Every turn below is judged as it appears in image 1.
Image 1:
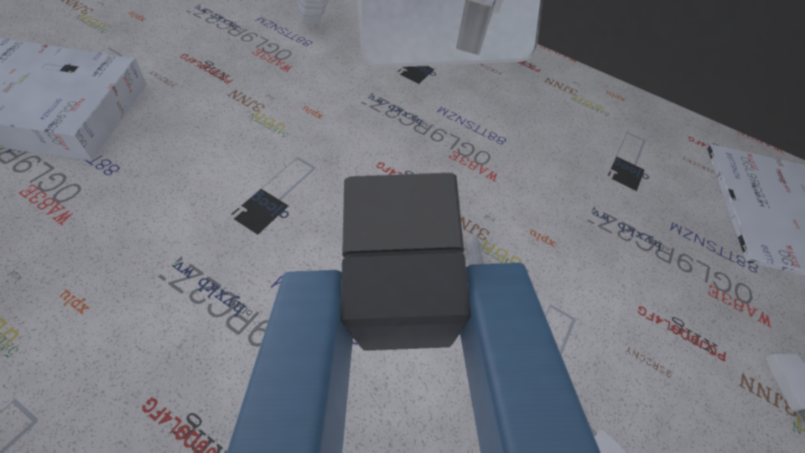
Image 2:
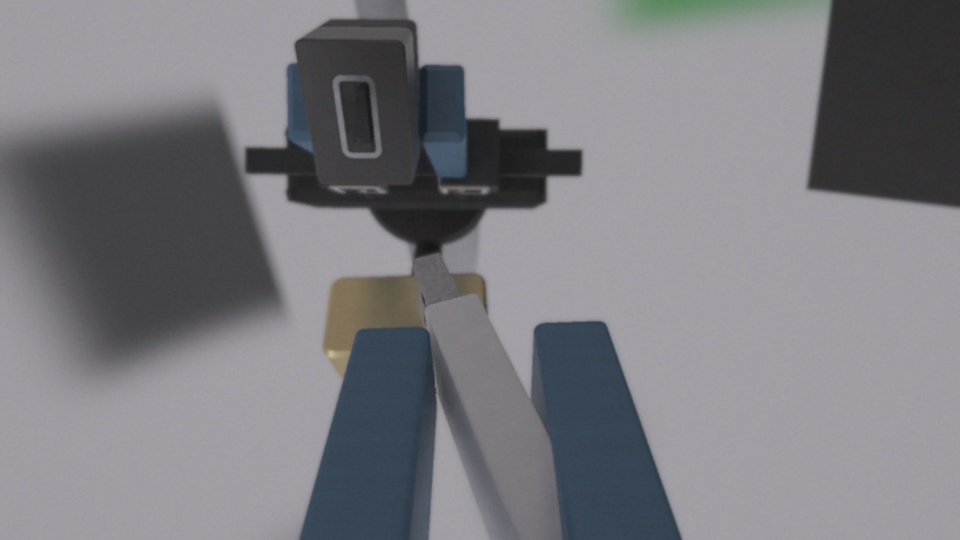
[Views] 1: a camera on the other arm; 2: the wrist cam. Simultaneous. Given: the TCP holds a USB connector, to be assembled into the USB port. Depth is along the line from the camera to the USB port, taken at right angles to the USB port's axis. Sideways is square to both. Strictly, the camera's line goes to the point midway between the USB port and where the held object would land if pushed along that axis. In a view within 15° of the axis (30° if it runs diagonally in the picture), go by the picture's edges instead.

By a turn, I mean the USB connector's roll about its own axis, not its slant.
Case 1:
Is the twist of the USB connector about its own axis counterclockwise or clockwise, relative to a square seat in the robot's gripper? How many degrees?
2° counterclockwise
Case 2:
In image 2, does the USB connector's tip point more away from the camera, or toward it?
Away
